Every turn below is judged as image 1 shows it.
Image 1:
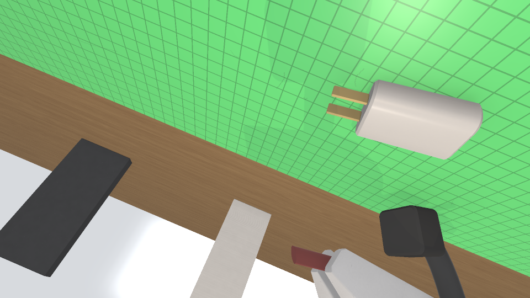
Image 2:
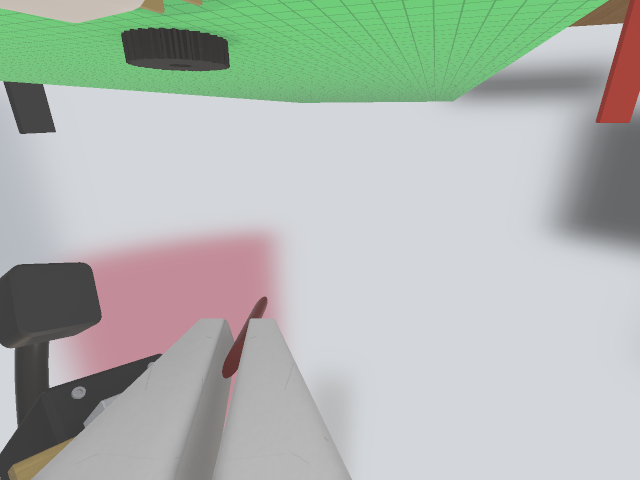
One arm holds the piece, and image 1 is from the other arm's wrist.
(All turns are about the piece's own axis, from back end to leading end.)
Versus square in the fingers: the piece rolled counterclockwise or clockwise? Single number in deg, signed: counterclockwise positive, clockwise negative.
+28
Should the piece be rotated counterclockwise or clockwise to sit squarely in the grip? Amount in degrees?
28 deg clockwise
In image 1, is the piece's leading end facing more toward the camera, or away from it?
Toward
